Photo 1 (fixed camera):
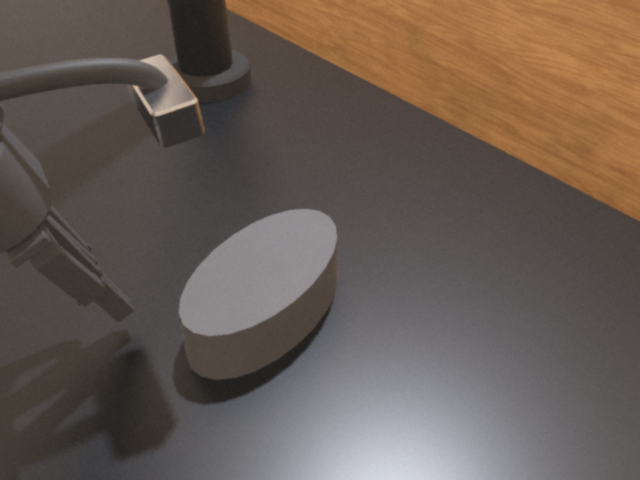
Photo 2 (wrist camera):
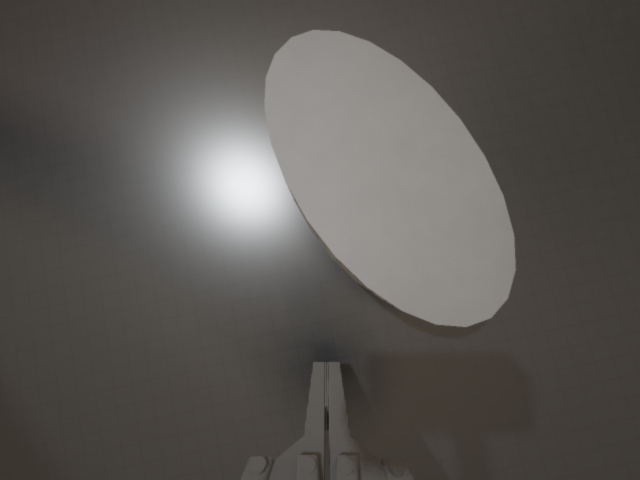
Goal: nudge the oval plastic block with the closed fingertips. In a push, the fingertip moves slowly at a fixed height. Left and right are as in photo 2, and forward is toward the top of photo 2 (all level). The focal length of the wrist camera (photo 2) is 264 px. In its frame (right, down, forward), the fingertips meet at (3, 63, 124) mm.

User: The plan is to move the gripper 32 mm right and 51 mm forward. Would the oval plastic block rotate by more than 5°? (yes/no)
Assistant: yes

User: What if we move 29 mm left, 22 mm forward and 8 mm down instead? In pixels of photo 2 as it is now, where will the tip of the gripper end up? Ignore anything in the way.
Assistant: (268, 321)
